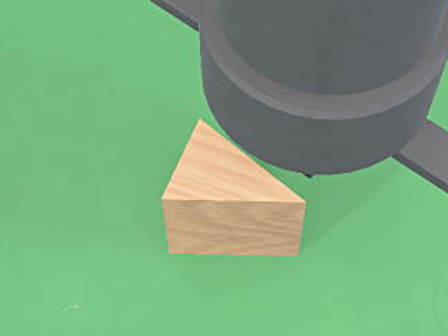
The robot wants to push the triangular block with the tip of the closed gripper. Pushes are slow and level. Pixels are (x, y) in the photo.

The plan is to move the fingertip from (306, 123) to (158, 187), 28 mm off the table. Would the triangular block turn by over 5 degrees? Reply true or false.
true
